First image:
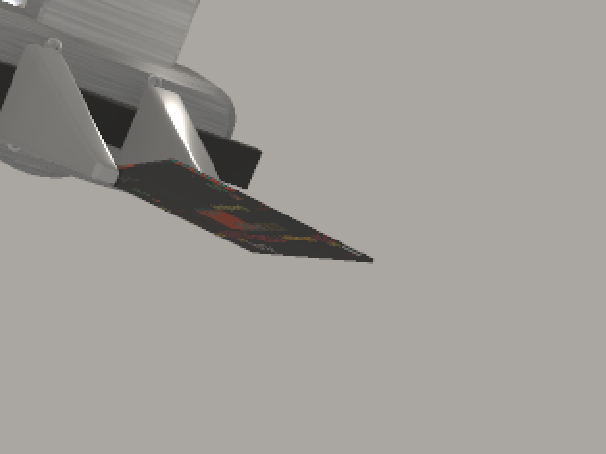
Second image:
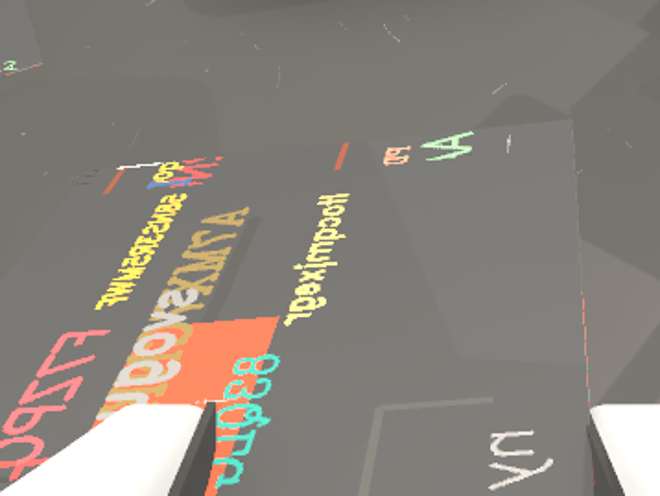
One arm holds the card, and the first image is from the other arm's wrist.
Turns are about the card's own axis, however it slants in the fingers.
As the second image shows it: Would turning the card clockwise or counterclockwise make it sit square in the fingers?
Clockwise
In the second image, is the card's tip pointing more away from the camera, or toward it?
Away
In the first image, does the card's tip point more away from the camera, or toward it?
Toward
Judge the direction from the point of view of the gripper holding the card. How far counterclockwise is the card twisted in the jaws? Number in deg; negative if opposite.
9
